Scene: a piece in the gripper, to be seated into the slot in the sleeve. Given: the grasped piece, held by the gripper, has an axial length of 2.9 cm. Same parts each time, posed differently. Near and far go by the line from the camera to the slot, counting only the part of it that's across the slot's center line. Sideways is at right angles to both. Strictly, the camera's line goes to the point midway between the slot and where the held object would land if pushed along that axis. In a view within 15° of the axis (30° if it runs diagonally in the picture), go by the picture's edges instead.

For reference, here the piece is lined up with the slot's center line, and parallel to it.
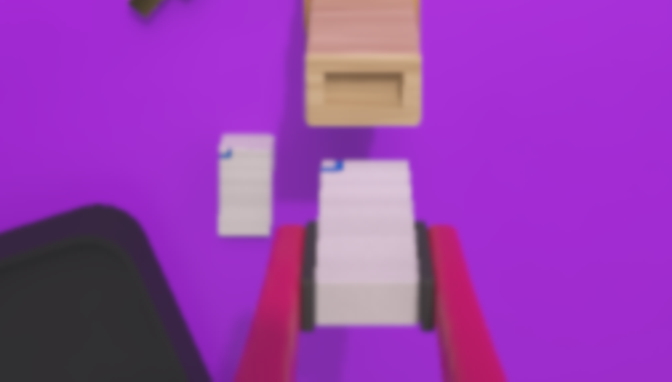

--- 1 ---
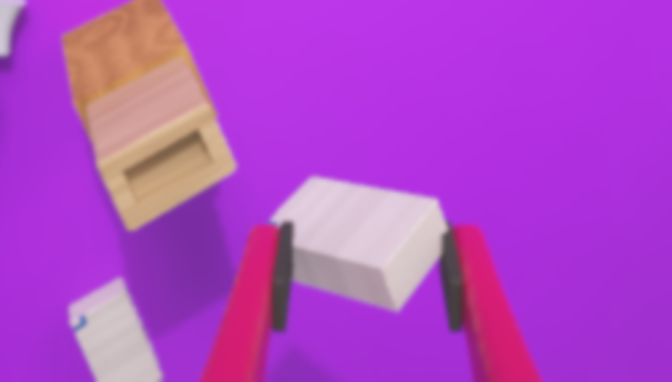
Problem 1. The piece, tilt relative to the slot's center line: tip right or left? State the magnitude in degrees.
29.3° left

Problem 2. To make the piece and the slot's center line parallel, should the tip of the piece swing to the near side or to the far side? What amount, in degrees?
0.7° to the near side

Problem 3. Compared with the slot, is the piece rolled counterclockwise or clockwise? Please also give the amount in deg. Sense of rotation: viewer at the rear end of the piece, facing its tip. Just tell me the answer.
2.3° clockwise

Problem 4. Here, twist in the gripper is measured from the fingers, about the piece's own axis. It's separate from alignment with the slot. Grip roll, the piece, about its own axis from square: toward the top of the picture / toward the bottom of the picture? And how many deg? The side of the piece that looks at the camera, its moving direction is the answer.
29.6° down

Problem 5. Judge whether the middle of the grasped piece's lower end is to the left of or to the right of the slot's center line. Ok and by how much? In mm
15 mm right

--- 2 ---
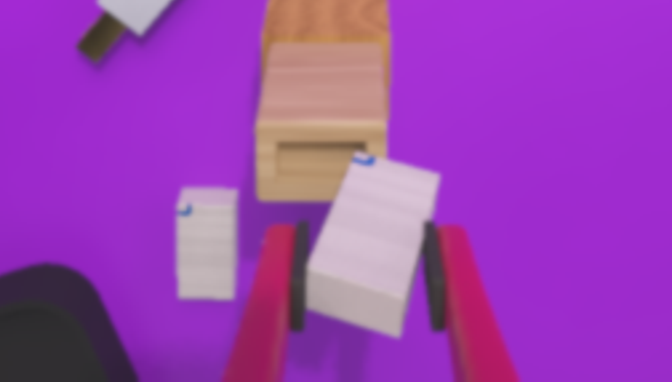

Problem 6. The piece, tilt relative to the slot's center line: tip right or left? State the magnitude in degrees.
15.1° right

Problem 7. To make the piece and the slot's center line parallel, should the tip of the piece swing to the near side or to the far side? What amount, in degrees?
1.2° to the far side

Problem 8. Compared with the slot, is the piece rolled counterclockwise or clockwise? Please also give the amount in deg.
7.0° clockwise

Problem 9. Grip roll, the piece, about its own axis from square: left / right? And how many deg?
6.8° right

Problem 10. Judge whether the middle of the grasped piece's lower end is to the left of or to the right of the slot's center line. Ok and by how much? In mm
13 mm right

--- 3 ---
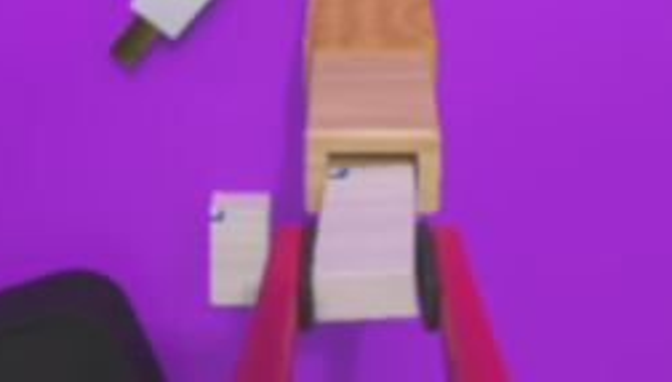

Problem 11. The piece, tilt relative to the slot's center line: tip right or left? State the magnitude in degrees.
3.3° right

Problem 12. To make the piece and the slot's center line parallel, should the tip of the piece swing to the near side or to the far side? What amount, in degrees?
5.2° to the near side

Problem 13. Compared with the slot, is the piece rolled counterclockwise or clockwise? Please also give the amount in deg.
5.7° counterclockwise

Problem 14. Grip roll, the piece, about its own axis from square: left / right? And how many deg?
5.5° left

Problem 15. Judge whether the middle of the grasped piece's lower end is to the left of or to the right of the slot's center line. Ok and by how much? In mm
0 mm

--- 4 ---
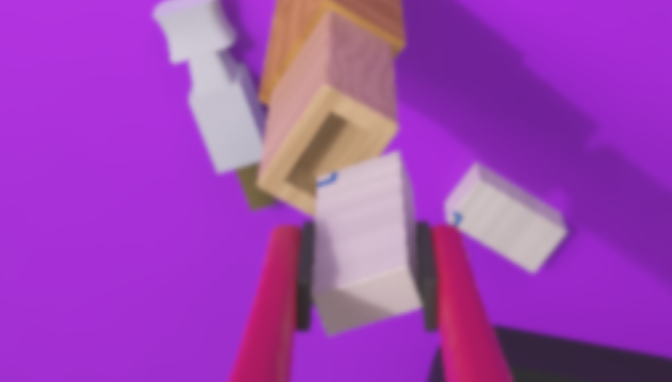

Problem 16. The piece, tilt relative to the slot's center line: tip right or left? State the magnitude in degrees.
0.1° right

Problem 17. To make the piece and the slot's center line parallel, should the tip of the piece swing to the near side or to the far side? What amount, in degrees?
1.2° to the near side

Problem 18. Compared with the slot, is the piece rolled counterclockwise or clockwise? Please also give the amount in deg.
38.4° clockwise

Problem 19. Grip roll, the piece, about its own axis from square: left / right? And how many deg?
19.7° left

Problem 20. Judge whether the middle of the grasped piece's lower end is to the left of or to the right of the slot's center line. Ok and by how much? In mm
7 mm right

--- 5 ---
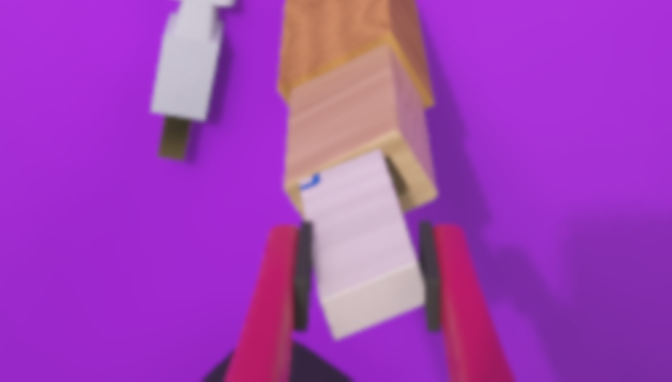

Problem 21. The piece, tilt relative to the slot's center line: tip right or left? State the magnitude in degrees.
8.1° left

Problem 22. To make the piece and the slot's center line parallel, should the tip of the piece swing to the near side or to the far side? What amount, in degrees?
3.3° to the near side

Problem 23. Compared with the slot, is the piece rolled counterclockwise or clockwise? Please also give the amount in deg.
11.2° clockwise

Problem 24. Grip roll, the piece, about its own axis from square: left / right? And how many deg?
17.5° left

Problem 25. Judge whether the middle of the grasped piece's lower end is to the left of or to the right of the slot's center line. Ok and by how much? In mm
3 mm left

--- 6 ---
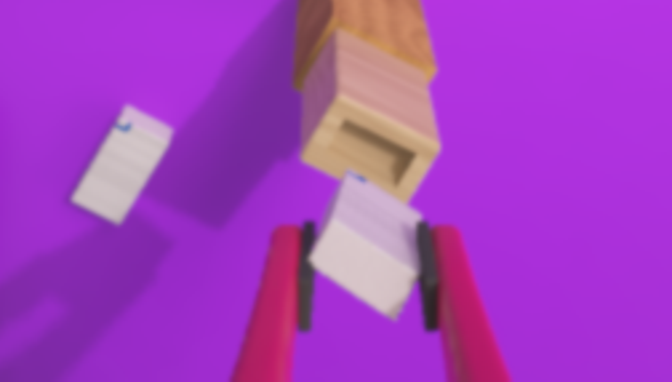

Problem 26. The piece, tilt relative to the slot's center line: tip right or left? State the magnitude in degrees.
4.8° right

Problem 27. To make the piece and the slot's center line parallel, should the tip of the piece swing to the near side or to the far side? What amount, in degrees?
19.6° to the near side

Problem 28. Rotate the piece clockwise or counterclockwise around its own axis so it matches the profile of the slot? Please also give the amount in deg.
0.6° counterclockwise

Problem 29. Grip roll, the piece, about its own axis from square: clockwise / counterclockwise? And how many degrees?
30.3° clockwise

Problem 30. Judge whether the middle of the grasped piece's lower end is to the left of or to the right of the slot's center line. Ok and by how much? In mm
0 mm

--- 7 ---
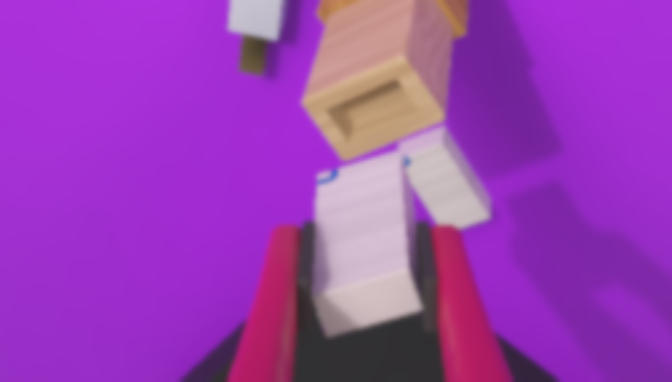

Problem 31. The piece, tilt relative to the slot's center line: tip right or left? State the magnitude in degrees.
7.6° left

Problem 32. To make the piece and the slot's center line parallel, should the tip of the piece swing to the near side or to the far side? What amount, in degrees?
8.3° to the near side

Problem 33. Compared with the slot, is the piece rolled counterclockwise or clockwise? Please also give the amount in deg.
13.7° clockwise

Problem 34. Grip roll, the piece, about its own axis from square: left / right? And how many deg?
18.4° left

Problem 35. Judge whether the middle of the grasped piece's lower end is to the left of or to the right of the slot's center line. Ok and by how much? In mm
1 mm right
